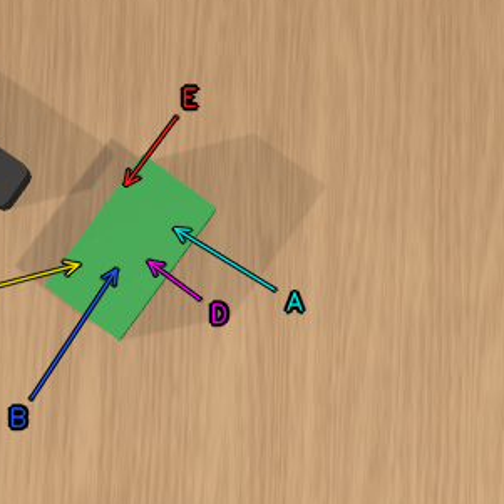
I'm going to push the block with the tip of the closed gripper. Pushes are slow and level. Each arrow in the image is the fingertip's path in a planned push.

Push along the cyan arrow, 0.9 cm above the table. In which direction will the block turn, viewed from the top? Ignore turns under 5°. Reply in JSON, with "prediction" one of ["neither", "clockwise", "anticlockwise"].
{"prediction": "anticlockwise"}
